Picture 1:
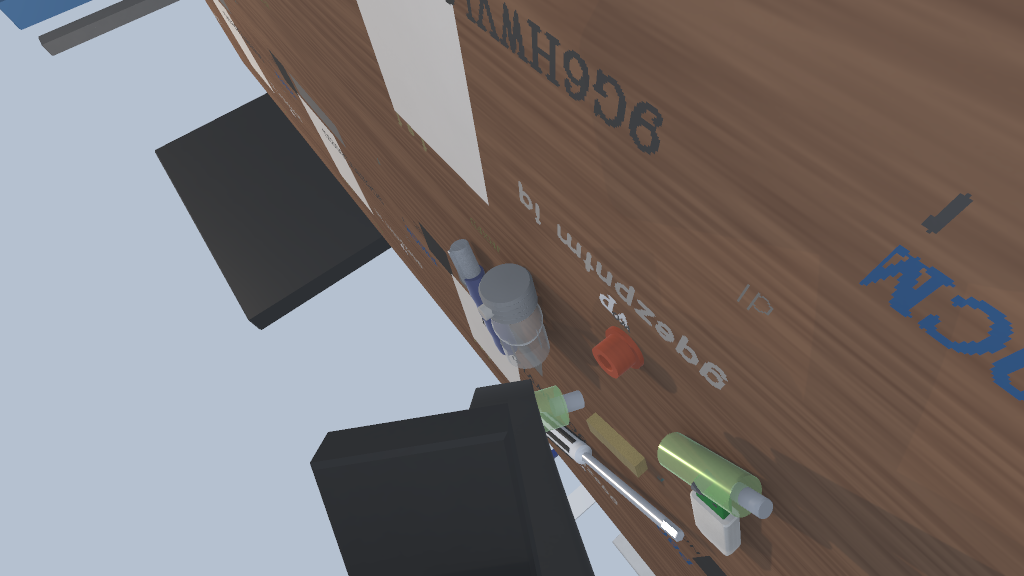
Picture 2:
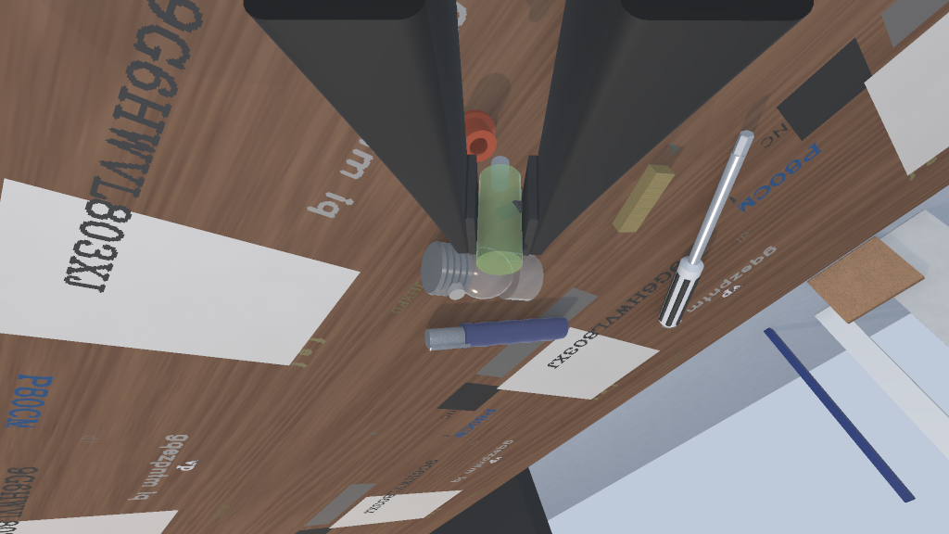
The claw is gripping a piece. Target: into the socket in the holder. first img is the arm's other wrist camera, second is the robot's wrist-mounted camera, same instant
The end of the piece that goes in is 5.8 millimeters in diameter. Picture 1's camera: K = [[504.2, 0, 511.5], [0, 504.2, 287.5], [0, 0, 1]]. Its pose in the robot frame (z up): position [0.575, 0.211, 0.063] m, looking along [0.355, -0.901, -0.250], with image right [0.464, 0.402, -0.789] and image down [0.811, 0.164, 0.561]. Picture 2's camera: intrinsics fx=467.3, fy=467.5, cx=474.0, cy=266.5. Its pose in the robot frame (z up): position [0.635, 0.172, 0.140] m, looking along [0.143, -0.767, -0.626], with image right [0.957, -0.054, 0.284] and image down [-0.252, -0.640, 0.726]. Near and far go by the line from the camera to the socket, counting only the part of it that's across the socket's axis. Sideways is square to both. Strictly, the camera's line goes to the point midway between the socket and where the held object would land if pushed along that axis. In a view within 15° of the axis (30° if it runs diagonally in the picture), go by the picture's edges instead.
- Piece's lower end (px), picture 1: x=581, y=398
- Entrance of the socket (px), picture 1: x=604, y=363
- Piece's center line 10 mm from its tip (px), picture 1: x=552, y=407
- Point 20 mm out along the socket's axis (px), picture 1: x=559, y=399
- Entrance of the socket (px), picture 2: x=479, y=146
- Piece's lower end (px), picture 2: x=500, y=162
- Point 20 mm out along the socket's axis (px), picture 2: x=497, y=182
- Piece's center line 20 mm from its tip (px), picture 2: x=499, y=211
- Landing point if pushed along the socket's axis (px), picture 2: x=486, y=137
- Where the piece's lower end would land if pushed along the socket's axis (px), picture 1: x=613, y=372
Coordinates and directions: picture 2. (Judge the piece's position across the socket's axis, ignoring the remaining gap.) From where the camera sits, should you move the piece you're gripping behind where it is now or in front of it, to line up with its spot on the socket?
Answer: Behind
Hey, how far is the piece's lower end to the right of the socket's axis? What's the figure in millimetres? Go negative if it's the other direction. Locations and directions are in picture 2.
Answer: 4
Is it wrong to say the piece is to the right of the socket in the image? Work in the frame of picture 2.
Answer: No
